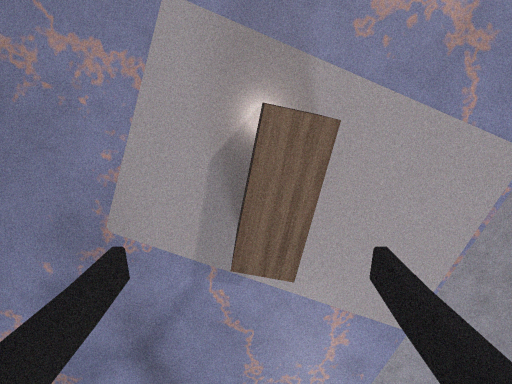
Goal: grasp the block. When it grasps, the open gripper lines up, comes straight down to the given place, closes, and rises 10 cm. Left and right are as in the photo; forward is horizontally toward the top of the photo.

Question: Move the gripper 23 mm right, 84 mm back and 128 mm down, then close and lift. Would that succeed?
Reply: No

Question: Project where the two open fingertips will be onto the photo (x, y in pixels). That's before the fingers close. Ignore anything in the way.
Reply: (223, 266) and (332, 266)
